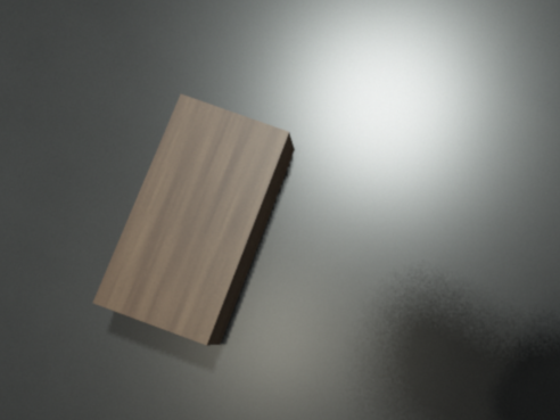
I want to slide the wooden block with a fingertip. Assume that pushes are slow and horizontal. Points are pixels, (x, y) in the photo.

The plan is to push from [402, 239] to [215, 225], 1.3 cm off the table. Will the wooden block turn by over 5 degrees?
No
